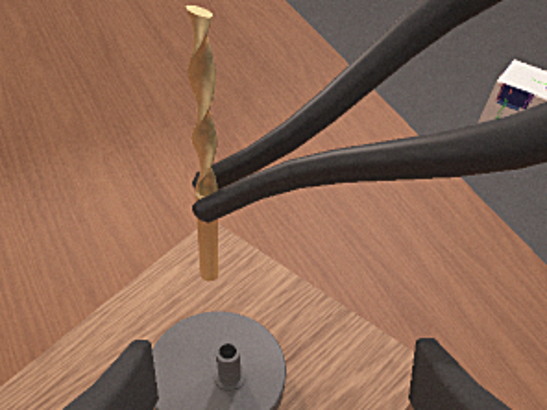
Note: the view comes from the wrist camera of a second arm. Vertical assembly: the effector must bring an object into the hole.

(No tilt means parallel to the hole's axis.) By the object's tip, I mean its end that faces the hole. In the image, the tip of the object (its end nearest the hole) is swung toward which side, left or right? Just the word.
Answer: left

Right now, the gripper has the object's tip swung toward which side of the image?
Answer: Left

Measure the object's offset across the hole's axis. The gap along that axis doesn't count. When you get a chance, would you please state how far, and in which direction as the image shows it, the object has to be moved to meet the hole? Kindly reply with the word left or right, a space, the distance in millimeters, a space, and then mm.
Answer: right 3.6 mm

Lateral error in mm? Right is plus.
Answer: -3.6 mm

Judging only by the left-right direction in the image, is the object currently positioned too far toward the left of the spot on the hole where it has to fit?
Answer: Yes

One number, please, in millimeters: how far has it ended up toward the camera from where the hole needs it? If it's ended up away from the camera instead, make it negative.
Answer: -10.9 mm
